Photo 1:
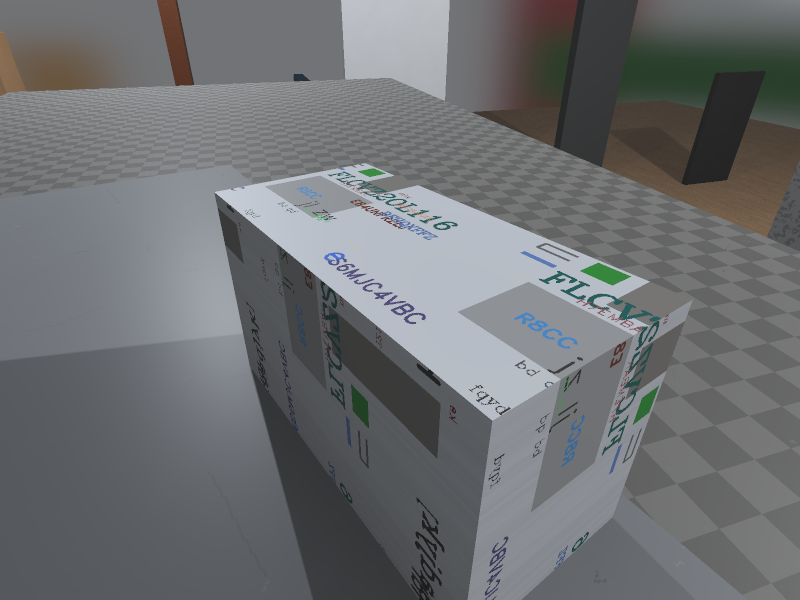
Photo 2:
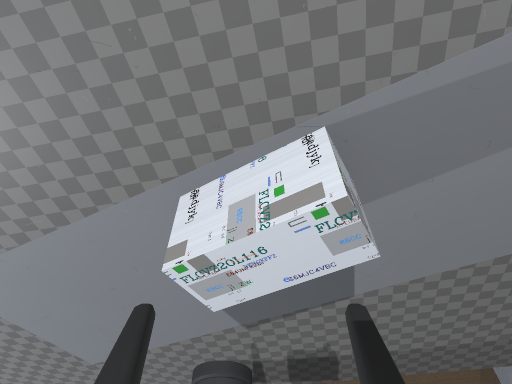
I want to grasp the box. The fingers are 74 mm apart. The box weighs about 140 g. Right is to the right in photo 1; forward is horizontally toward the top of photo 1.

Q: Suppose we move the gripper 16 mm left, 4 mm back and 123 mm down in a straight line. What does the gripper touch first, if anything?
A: The box
